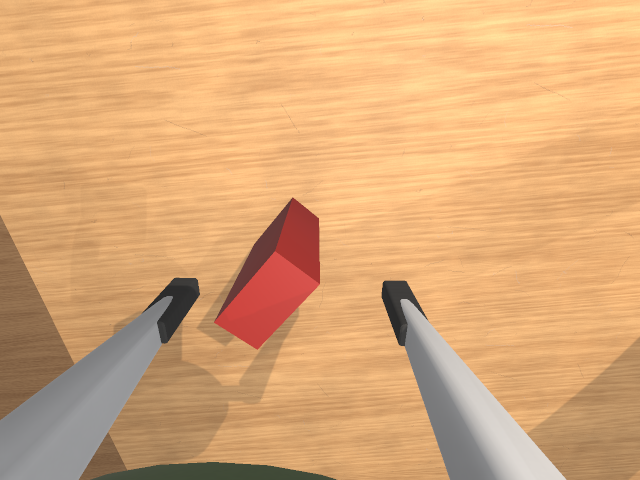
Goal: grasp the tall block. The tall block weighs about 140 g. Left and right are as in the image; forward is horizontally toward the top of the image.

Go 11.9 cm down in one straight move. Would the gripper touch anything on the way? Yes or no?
Yes
